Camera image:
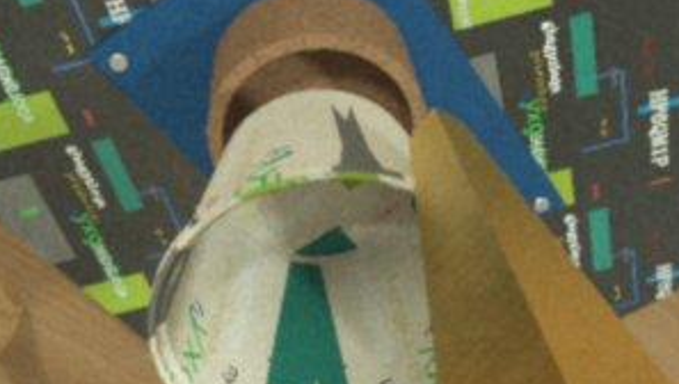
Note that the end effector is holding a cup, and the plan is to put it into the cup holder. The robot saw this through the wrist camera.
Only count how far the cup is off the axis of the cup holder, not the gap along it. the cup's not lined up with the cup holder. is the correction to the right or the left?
to the right

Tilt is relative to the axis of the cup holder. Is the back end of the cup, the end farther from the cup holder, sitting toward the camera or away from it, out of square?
Toward the camera

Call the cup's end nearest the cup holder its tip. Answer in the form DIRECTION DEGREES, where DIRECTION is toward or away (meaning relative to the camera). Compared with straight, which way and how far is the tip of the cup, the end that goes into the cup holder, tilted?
away 4
